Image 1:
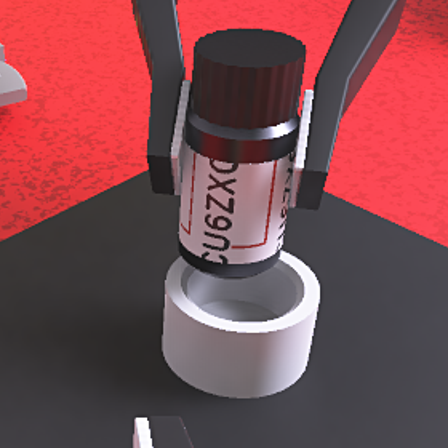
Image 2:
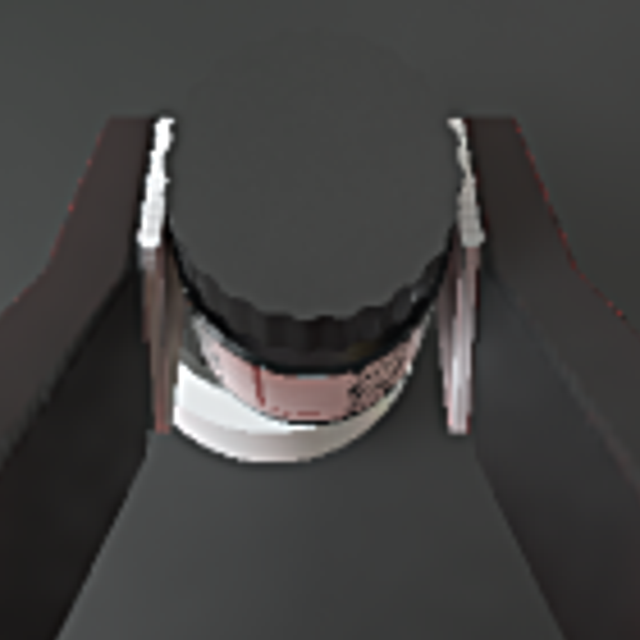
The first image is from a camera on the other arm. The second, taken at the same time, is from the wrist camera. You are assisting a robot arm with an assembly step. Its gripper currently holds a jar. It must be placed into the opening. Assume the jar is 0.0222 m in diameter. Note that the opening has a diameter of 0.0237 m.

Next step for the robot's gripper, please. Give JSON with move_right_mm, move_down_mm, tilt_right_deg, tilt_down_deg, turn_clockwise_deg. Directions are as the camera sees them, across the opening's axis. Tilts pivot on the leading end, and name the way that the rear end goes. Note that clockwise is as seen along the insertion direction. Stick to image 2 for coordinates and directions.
{"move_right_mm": -3.9, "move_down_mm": -5.5, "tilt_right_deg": 0, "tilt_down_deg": -2, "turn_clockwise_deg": 0}
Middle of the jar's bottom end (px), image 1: [228, 256]
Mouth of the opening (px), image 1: [242, 284]
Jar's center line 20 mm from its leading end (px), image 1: [236, 175]
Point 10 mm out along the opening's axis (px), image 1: [246, 246]
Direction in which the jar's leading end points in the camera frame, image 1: [0.03, 0.80, 0.60]
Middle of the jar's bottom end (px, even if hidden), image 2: [309, 312]
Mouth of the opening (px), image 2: [271, 265]
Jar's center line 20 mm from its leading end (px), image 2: [310, 263]
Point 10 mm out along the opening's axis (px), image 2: [268, 236]
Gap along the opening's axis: 3.0 mm
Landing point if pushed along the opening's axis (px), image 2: [309, 319]
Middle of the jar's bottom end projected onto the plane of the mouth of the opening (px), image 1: [227, 267]
